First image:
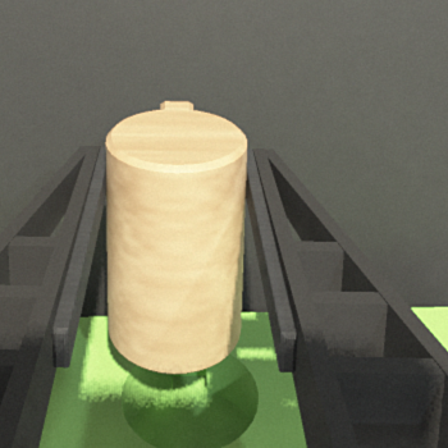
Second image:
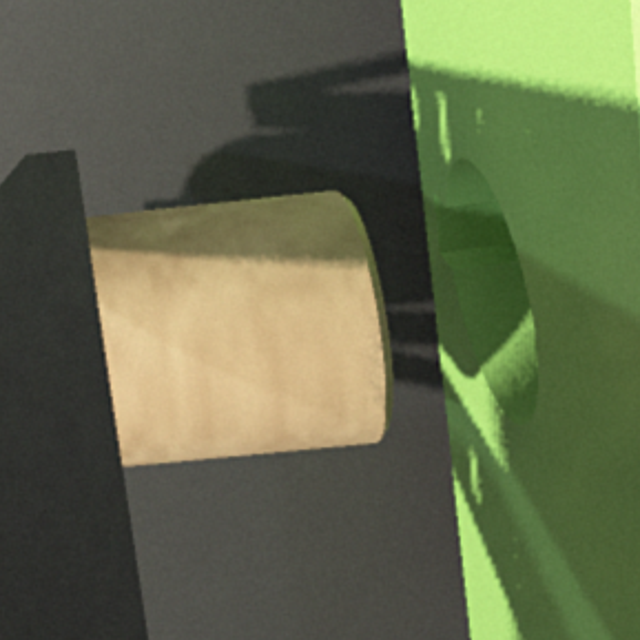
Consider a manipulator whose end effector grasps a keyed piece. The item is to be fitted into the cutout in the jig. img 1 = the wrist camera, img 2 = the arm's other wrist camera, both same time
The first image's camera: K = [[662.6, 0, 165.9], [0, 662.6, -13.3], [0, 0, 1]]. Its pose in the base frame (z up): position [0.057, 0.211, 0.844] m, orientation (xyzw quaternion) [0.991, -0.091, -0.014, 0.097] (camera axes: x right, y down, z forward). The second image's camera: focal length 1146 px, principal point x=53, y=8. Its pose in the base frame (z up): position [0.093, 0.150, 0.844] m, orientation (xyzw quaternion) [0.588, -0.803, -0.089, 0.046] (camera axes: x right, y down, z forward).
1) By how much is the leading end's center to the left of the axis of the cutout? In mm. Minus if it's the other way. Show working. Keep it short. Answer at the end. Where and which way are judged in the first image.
Leading end at x=174, y=326, cutout at x=189, y=393
Gap along the axis ≈ 9.6 mm
Pushed straight in, it lands at x=176, y=380
Its miss has a component of 12.5 px to the left
Scale that way ≈ 6.51 px/mm
Offset = 12.5 / 6.51 = 1.9 mm
=> 1.9

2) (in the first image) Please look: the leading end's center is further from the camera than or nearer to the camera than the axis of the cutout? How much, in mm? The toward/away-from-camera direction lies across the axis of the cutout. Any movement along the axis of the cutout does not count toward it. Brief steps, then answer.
The first image: leading end at x=174, y=326, cutout at x=189, y=393
The second image: leading end at x=362, y=312, cutout at x=487, y=287
Let g be the gap along the axis, d the offset away from the first image's camera, and s the offset to the right in the first image
s ≈ -1.9 mm
In the first image it looks 8.8 mm out along the axis: 0.73 g + 0.68 d + 0.01 s = 8.8
In the second image it looks 10.1 mm out along the axis: 0.97 g + 0.22 d - 0.11 s = 10.1
Solving: g = 9.6 mm, d = 2.7 mm
=> further, 2.7 mm
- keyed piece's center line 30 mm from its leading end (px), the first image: x=176, y=143
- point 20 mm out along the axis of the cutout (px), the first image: x=185, y=275
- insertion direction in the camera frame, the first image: [0.04, 0.98, 0.19]
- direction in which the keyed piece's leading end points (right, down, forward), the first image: [-0.01, 0.98, 0.21]
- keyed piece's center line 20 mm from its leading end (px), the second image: x=122, y=336
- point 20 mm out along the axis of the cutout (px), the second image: x=238, y=322
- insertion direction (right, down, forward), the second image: [0.99, -0.15, -0.06]
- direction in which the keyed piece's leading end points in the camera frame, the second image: [0.99, -0.11, -0.04]
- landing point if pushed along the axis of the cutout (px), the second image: x=479, y=296

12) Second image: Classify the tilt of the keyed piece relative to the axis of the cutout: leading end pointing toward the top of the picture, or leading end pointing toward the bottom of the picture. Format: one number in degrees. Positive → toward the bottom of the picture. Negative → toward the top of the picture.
2

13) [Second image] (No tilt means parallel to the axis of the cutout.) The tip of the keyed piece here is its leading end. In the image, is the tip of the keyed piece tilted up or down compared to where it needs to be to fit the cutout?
down

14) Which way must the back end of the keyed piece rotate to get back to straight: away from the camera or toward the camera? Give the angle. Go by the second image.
Away from the camera, 2°

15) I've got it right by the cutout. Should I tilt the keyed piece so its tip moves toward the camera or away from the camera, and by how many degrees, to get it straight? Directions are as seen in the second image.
Tip toward the camera, 2°
